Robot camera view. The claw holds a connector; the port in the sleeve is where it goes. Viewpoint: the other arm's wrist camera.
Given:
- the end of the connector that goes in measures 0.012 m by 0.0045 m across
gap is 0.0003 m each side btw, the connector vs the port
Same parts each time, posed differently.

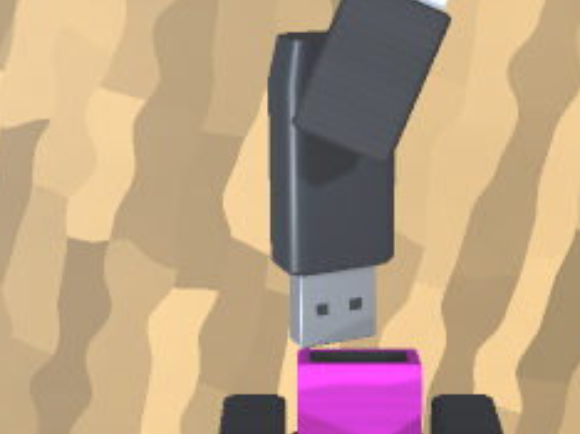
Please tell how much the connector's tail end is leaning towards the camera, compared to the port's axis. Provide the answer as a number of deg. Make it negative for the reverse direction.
+9
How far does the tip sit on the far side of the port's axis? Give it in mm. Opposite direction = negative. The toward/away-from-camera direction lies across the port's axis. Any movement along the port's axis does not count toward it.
+7.6
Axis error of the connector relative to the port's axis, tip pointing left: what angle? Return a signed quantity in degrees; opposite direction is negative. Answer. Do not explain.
0
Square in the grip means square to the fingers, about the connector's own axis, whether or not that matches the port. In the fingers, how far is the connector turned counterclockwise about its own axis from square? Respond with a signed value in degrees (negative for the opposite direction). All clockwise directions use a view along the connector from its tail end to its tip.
+24
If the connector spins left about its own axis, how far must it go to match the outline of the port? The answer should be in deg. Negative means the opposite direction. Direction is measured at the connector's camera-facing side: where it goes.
+24
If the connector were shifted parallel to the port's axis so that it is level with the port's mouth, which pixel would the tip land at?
(332, 343)
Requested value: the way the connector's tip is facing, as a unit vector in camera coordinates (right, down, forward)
[0.00, 0.95, 0.32]

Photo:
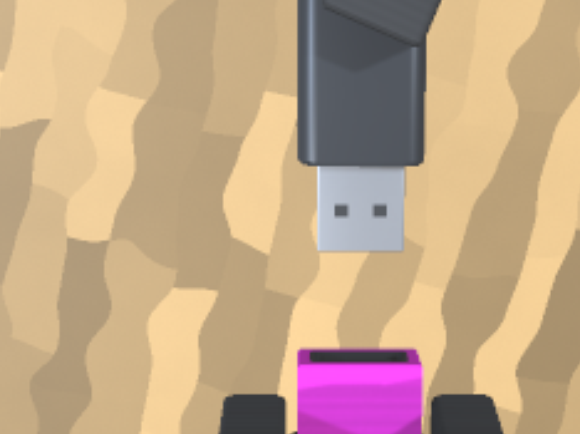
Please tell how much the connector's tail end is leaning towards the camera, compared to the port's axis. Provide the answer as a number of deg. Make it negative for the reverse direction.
0
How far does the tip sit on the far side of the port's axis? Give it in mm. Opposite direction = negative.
0.0
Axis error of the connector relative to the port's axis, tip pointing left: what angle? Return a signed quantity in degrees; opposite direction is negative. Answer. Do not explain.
0
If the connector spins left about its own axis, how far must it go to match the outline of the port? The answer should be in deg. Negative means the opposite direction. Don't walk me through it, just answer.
0
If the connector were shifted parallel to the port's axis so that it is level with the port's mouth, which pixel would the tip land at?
(358, 356)
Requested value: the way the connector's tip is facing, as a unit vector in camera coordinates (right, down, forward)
[-0.01, 0.98, 0.18]
